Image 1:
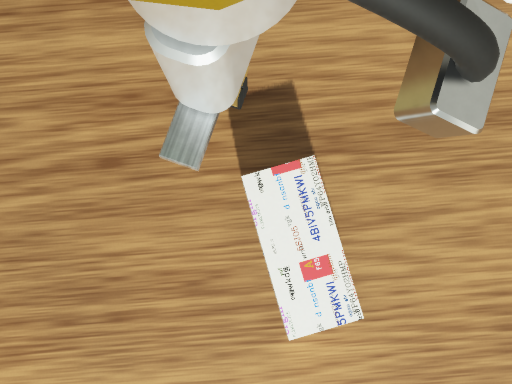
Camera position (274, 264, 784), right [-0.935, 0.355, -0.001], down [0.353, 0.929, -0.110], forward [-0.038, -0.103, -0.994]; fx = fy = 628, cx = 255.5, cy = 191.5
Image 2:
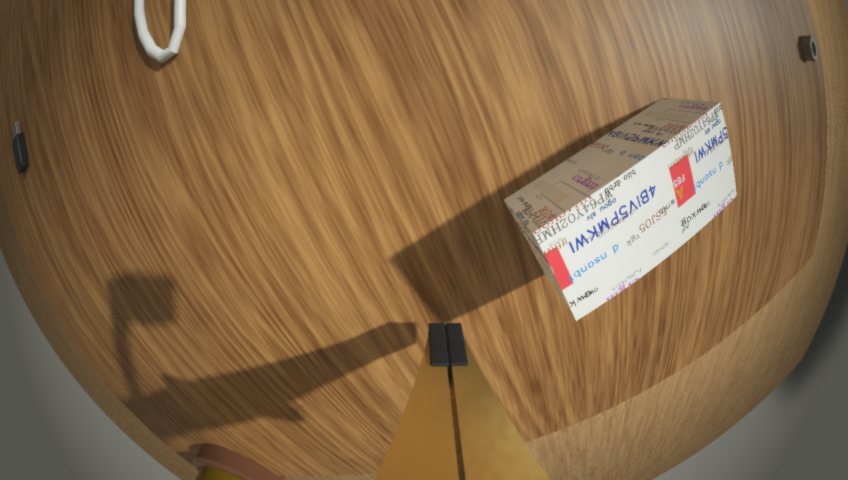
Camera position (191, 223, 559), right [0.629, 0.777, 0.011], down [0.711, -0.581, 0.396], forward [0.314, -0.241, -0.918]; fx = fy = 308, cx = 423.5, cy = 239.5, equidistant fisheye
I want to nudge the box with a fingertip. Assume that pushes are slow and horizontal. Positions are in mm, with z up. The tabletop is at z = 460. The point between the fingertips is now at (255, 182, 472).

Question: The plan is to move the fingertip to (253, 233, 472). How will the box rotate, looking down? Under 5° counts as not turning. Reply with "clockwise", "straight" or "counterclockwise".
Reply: straight
